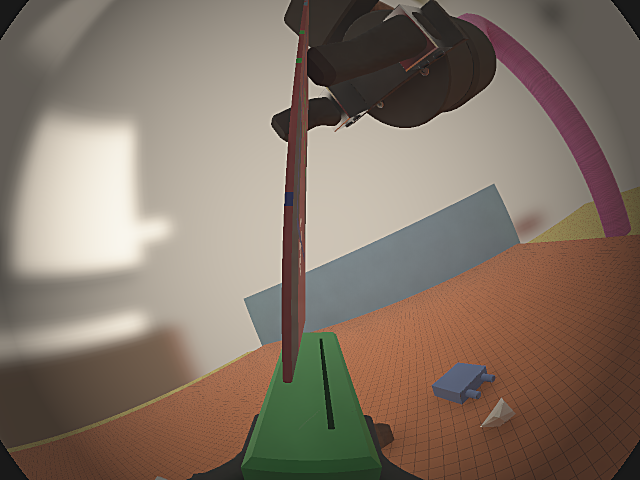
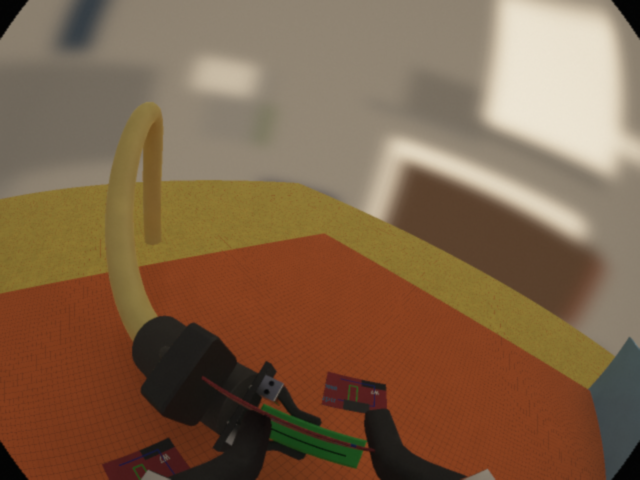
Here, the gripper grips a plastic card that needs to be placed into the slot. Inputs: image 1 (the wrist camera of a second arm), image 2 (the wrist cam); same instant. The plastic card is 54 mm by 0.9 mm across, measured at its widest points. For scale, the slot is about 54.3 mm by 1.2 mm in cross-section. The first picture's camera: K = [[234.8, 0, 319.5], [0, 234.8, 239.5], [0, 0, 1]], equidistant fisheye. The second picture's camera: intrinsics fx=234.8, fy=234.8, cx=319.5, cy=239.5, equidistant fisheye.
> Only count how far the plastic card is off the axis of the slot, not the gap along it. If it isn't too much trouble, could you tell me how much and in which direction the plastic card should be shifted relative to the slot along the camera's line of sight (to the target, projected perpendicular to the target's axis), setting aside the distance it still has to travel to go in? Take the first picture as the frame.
14.9 mm away from the camera
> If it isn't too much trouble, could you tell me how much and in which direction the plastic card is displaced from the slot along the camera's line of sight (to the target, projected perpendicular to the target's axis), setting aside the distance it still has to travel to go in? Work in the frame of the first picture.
14.9 mm toward the camera
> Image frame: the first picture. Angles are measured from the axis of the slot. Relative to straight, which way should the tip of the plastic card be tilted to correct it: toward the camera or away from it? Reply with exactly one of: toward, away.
away
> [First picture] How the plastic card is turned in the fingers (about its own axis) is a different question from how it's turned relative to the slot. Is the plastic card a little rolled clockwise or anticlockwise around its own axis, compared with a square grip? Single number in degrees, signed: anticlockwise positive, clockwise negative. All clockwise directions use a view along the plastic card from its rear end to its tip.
-22
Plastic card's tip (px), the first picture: [300, 335]
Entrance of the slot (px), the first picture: [324, 368]
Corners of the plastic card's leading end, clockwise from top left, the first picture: [302, 321], [305, 321], [293, 378], [284, 378]
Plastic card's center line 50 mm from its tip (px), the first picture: [303, 129]
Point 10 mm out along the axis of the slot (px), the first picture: [324, 336]
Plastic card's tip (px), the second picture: [284, 425]
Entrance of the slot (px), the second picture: [305, 442]
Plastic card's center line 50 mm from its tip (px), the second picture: [286, 424]
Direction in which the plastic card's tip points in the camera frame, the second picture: [-0.15, 0.71, 0.69]
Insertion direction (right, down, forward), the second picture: [-0.02, 0.76, 0.65]
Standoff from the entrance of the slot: 15.1 mm
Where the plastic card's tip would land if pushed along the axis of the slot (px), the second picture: [287, 427]
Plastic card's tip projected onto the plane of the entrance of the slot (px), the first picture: [301, 395]
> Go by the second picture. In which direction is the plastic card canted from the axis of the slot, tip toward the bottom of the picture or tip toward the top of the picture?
Up
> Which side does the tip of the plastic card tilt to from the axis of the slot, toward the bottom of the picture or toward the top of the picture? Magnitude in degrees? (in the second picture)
Up, 3 deg
